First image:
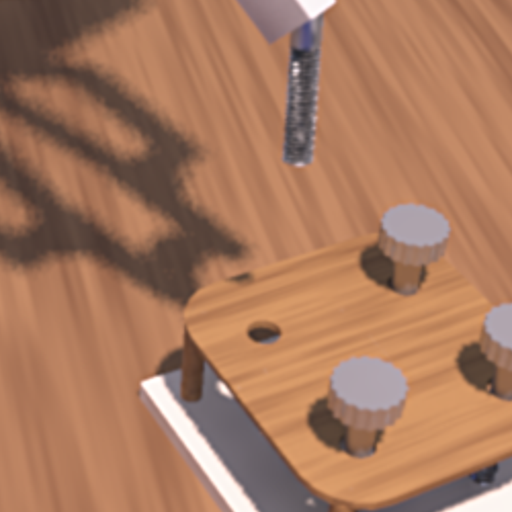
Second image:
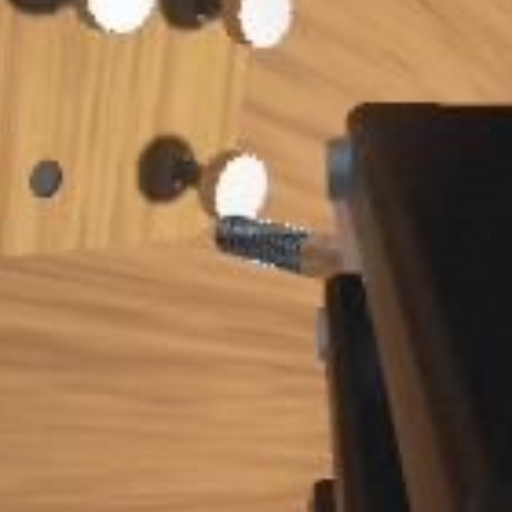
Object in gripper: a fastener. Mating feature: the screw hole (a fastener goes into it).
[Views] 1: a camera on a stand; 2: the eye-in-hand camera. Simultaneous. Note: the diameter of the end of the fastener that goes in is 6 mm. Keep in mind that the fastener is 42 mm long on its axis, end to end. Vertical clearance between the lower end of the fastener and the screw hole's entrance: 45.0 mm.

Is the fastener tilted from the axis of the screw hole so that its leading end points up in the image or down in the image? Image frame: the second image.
down
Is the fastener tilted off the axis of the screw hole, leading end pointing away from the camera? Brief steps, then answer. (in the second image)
If it were straight, the fastener would be seen about 48° from end-on
It's seen about 31° from end-on
Its back end leans 48 - 31 = 17° toward the camera, so its leading end points away from the camera
Final answer: yes
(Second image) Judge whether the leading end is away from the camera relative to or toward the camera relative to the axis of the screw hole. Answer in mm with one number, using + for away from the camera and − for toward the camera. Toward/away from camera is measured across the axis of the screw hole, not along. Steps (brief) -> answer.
The second image: leading end at (230, 233), screw hole at (45, 178)
The first image: leading end at (297, 161), screw hole at (263, 332)
Let g be the gap along the axis, d the offset away from the second image's camera, and s the offset downward in the second image
s ≈ -2.1 mm
In the second image it looks 28.3 mm out along the axis: 0.59 g + 0.81 d + 0.01 s = 28.3
In the first image it looks 32.3 mm out along the axis: 0.74 g - 0.64 d - 0.19 s = 32.3
Solving: g = 45.0 mm, d = 2.2 mm
Final answer: 2.2
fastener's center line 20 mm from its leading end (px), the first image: (304, 56)
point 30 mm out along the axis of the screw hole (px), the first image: (276, 218)
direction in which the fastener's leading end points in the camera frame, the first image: [-0.03, 0.91, 0.40]
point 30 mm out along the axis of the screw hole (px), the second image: (149, 218)
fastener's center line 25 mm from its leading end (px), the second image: (330, 259)
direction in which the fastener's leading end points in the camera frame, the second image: [-0.53, -0.12, 0.84]
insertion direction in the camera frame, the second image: [-0.72, -0.24, 0.65]
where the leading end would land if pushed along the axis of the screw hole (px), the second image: (59, 171)
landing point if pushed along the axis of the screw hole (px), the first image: (276, 338)
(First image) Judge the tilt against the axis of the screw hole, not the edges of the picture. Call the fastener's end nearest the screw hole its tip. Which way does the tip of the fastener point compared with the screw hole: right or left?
Right
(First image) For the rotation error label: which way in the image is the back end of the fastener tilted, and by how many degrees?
Left, 3°
